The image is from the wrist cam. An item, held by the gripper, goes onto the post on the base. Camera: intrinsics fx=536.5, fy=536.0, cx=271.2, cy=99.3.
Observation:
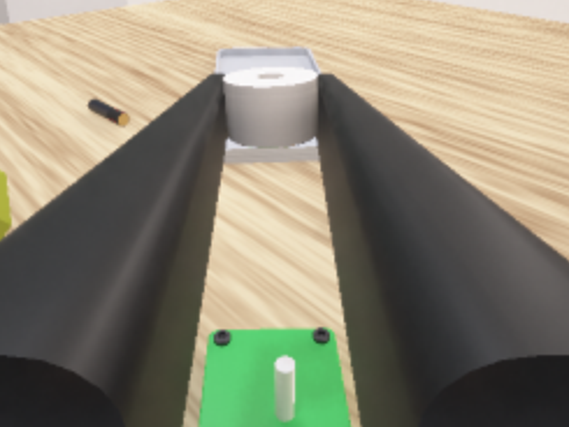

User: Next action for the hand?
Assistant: Tilt the item's top 2 deg to the right and 7 deg toward the viewer, pivoting on its leading end. Shift the item 3.9 mm to the right and 1.0 mm toward the viewer. Then guide it straight on.
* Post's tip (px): (285, 364)
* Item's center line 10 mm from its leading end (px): (271, 95)
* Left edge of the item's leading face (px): (227, 135)
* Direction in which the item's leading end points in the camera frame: [0.04, 0.97, 0.25]
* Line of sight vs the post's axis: 42 deg
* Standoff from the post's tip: 77.5 mm
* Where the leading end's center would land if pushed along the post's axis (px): (272, 361)
